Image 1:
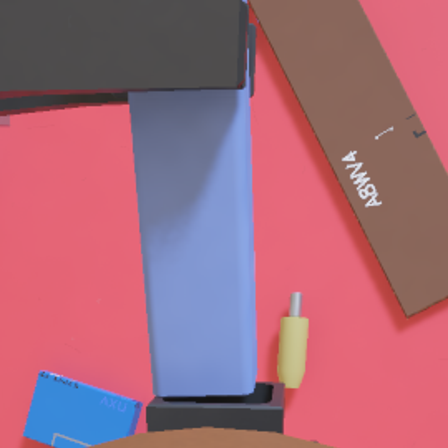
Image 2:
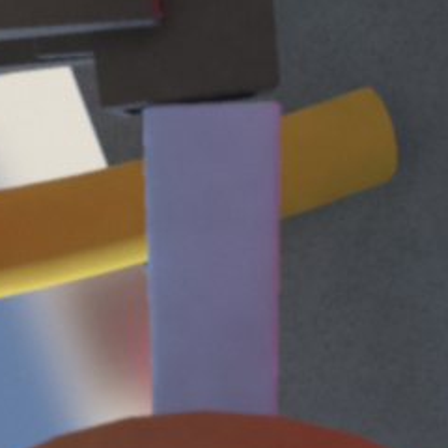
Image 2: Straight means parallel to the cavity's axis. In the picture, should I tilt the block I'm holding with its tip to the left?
Yes
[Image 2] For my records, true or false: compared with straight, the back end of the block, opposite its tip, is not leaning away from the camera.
True
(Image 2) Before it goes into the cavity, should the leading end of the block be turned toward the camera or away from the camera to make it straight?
toward
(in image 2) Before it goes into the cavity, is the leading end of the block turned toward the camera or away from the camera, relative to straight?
away
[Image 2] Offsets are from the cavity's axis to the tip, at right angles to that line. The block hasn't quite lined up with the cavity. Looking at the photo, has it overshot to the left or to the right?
It has overshot to the right.
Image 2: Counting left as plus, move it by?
2.6 mm
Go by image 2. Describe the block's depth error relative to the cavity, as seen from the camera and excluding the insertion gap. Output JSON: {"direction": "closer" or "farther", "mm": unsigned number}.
{"direction": "closer", "mm": 2.7}
